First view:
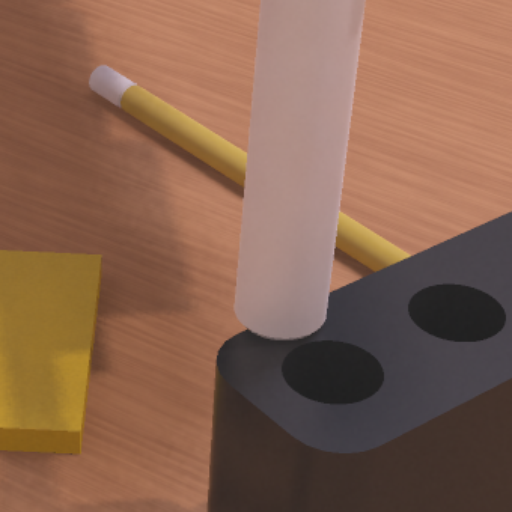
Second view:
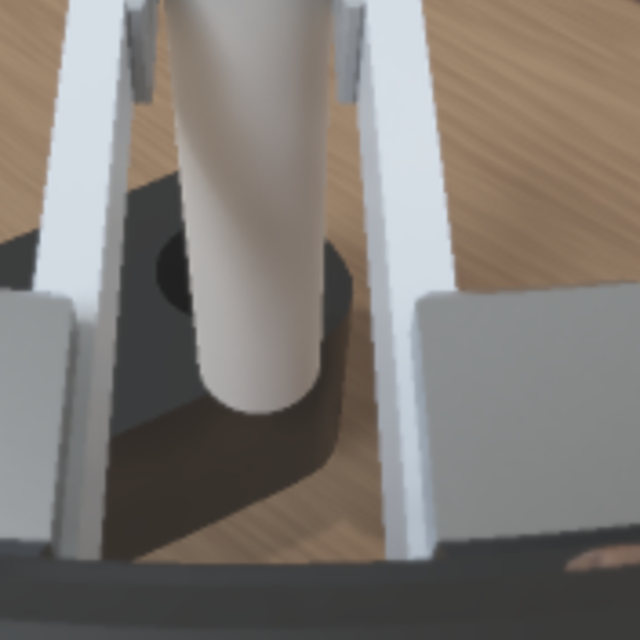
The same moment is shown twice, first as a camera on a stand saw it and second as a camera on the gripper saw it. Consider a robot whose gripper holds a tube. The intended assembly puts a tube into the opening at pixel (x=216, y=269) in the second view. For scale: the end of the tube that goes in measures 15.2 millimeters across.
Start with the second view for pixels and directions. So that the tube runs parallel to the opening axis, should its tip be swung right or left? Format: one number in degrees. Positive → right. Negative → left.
-1
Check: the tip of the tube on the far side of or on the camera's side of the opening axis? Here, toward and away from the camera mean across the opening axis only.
Camera's side
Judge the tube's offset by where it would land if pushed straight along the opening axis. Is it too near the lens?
Yes
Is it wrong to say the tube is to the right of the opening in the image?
No
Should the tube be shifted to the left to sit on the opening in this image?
Yes
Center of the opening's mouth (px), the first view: x=332, y=371
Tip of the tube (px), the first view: x=279, y=315
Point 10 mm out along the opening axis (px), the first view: x=338, y=321
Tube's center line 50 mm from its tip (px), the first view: x=308, y=44
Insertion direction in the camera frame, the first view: [-0.04, 0.80, 0.60]
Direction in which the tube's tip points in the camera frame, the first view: [-0.05, 0.80, 0.60]
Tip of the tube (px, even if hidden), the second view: x=259, y=365
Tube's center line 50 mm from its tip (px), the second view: x=252, y=135
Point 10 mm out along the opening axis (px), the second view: x=214, y=229
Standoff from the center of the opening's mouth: 0.3 mm
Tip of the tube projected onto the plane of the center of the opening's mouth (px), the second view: x=259, y=365
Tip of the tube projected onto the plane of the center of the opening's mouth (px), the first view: x=279, y=316
